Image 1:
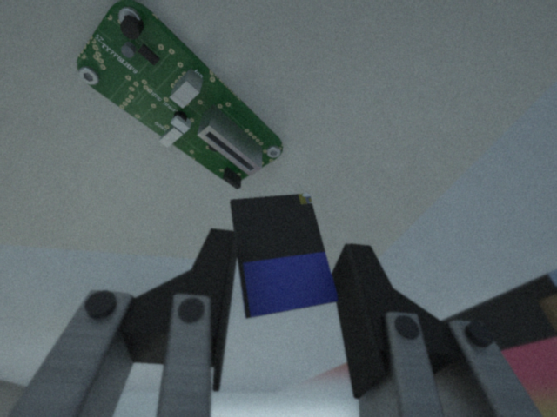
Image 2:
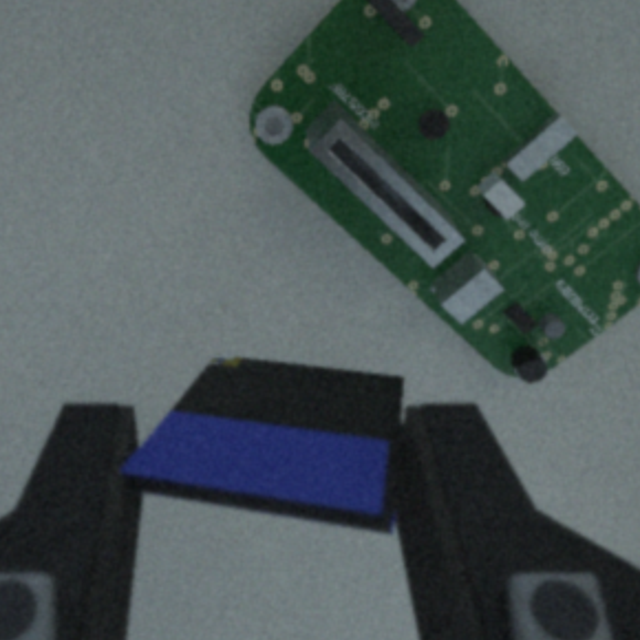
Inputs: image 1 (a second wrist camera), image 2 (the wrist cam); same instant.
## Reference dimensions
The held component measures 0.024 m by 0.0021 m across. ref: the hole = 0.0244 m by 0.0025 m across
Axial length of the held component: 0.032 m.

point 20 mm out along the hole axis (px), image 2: [411, 246]
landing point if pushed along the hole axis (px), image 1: [270, 131]
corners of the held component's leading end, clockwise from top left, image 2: [216, 353], [404, 375], [402, 391], [216, 368]
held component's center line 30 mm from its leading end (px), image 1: [291, 301]

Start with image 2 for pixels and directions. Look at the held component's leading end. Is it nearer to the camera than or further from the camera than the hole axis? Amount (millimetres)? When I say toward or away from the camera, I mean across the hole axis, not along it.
further, 8 mm

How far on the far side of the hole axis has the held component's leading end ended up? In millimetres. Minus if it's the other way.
8

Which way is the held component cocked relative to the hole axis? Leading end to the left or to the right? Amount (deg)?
right, 8°
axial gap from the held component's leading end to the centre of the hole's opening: 32 mm
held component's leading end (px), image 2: [307, 372]

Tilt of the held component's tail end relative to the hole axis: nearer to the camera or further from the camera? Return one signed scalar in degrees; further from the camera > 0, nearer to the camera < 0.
-14

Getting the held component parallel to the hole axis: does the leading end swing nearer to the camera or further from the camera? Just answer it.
nearer
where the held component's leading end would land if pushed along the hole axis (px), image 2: [298, 268]
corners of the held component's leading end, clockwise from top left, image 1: [230, 199], [309, 192], [307, 195], [229, 202]
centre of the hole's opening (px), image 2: [389, 196]

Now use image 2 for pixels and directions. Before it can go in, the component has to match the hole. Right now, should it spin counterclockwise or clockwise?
clockwise

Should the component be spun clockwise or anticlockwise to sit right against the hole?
clockwise
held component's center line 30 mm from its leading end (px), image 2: [256, 490]
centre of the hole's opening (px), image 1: [231, 153]

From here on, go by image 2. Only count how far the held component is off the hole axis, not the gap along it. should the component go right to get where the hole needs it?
yes

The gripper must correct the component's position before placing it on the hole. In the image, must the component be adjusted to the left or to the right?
To the right
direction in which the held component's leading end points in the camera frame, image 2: [0.24, -0.28, 0.93]
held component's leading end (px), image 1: [270, 197]
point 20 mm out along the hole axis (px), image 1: [226, 191]
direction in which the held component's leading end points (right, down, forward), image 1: [-0.18, -0.89, 0.42]
